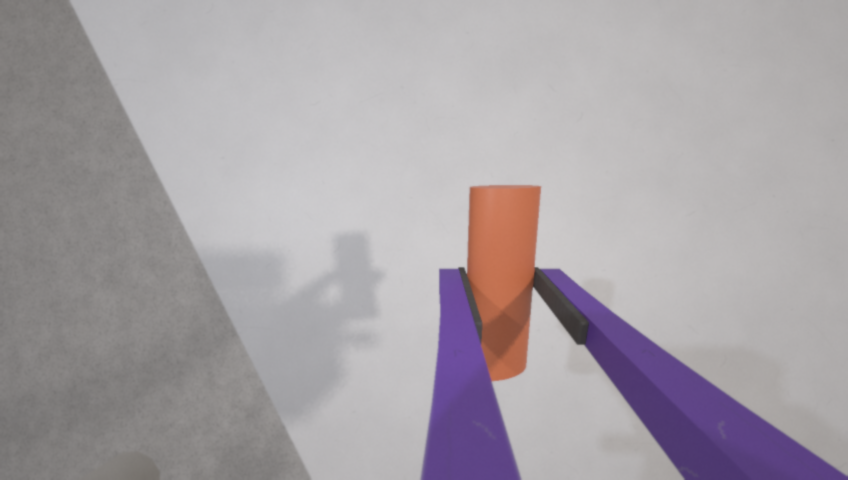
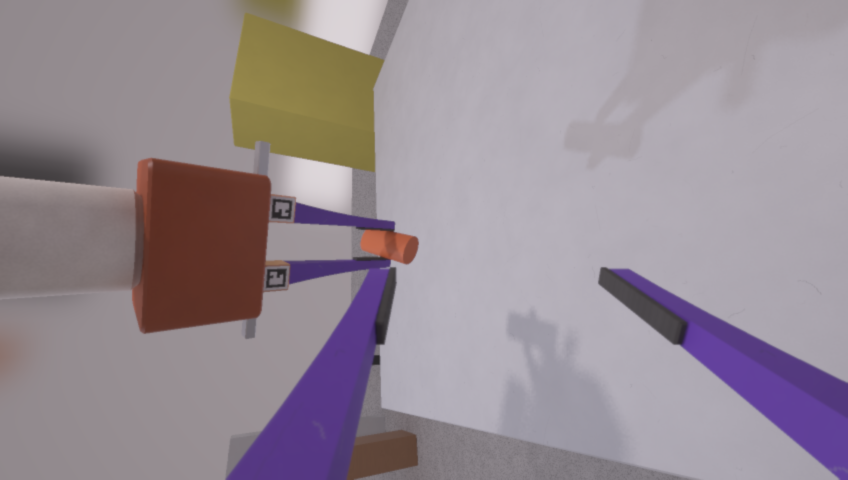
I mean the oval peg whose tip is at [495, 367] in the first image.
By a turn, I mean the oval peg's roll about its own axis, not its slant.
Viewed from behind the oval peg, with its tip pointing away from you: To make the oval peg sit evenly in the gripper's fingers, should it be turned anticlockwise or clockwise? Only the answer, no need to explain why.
clockwise
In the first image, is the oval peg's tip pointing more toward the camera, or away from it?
away
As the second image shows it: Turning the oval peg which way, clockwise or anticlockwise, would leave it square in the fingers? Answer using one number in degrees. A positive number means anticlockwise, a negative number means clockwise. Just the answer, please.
17.9
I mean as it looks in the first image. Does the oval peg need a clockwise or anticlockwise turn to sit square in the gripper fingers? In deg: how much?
clockwise, 17.9°
